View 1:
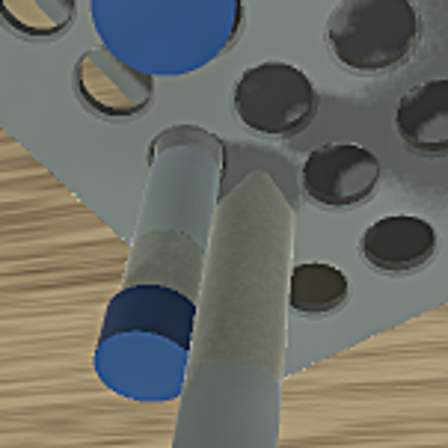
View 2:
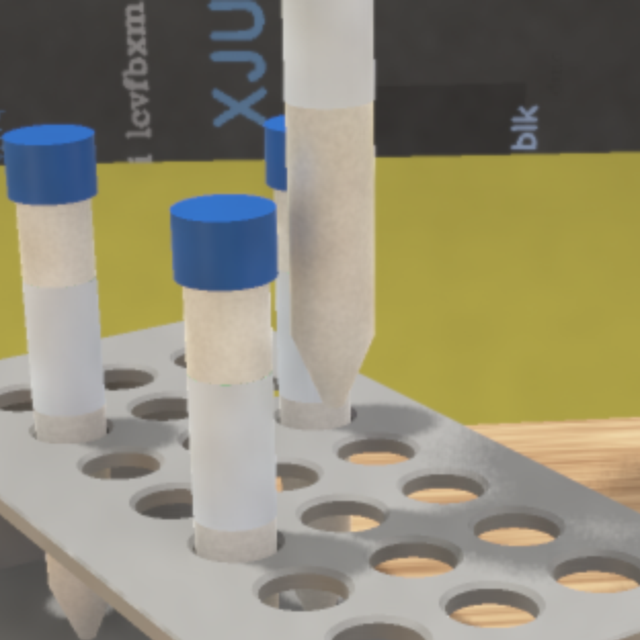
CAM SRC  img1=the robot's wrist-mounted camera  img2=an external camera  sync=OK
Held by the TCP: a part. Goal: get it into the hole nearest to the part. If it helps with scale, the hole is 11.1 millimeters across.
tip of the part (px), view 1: (259, 177)
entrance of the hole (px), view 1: (273, 102)
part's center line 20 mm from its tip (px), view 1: (246, 277)
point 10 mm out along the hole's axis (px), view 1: (268, 142)
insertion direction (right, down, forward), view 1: [0.17, -0.75, 0.64]
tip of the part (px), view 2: (333, 404)
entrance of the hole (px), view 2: (342, 512)
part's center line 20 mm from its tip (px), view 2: (331, 252)
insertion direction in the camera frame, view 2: [0.03, 0.91, 0.42]
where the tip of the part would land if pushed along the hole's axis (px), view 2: (335, 517)
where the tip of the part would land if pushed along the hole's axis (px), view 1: (267, 112)
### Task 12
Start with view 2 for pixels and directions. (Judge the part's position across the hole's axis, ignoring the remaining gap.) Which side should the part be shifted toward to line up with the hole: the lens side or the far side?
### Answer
the far side
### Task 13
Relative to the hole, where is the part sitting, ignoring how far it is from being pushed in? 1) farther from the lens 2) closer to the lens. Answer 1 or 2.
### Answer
2
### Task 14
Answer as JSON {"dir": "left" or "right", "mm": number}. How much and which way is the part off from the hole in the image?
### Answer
{"dir": "left", "mm": 0.9}
